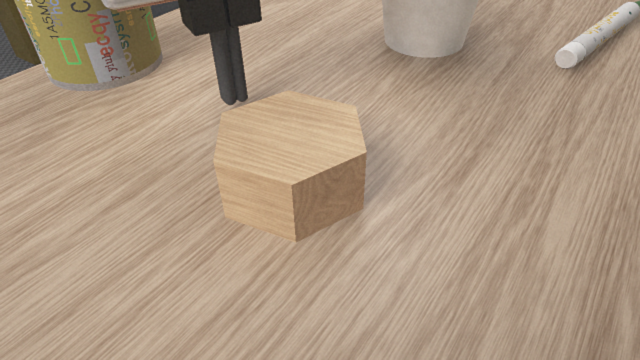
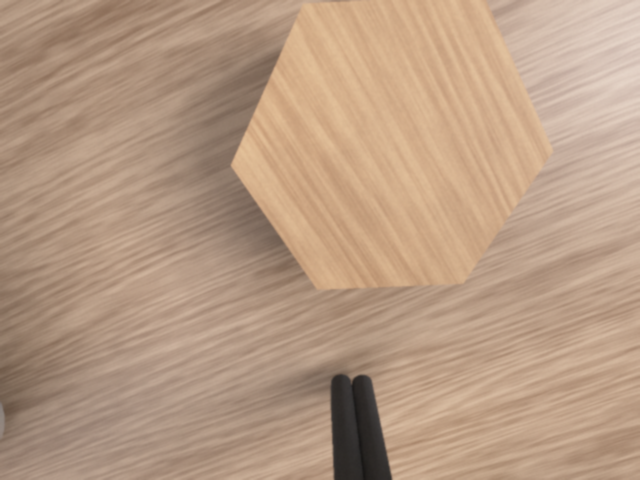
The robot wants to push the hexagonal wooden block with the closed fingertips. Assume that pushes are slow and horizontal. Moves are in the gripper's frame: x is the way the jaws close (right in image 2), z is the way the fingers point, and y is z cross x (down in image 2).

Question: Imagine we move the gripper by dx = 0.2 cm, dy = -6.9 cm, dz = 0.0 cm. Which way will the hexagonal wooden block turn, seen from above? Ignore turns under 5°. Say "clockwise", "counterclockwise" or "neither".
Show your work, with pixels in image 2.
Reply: The push goes from [350, 388] to [368, 182].
In image 2, it goes mostly up.
The center of mass is at [380, 152]. Projected to the push's height, it's at [375, 150].
The push's line passes through the center of mass.
Pushing up, through the center of mass, slides it with almost no turn.
Answer: neither

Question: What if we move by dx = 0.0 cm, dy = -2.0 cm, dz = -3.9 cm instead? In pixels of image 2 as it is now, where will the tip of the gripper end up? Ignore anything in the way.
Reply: [368, 430]

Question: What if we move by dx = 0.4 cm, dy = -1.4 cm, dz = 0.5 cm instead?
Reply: [362, 345]
